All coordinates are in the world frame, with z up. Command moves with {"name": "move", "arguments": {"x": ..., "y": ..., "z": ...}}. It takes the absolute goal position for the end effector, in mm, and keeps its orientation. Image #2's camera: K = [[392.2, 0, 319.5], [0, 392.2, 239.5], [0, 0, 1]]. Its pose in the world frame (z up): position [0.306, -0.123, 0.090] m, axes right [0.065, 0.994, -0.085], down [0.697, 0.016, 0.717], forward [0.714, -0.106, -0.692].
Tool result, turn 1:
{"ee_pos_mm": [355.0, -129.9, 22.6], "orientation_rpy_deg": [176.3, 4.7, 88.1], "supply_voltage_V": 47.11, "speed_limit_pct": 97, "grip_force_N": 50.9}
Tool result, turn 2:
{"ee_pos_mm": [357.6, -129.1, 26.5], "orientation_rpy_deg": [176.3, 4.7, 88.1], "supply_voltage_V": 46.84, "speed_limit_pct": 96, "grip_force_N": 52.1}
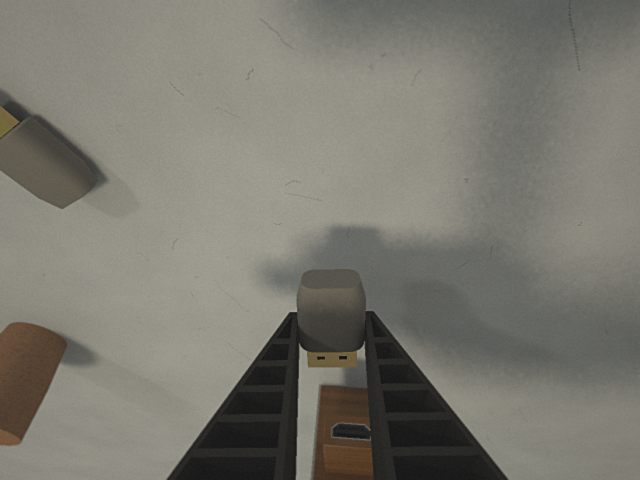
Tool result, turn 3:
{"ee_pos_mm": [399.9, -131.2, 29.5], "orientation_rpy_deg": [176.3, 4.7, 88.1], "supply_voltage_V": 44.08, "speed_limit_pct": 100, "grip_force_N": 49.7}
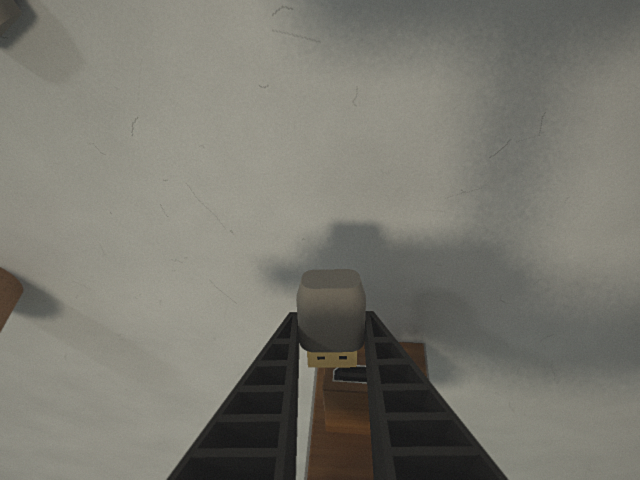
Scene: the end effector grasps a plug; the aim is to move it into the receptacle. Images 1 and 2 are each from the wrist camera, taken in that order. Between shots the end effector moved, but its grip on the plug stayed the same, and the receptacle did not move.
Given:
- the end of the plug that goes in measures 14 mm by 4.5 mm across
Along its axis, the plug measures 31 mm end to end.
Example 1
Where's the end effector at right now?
[399.9, -131.2, 29.5]

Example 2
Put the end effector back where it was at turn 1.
{"name": "move", "arguments": {"x": 355.0, "y": -129.9, "z": 22.6}}

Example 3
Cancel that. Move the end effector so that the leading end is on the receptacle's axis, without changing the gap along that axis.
{"name": "move", "arguments": {"x": 400.1, "y": -123.5, "z": 28.2}}
